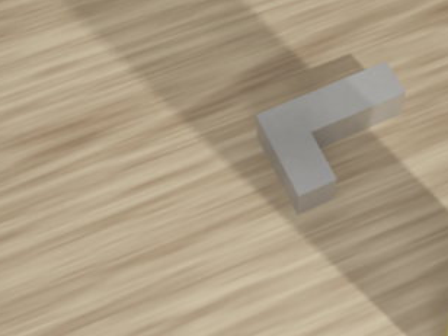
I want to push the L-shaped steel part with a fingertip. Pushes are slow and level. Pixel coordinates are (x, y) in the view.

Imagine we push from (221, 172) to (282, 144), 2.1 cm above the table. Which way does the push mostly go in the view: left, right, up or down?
right

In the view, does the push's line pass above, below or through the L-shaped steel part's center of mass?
Through it

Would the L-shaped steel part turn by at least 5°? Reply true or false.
false
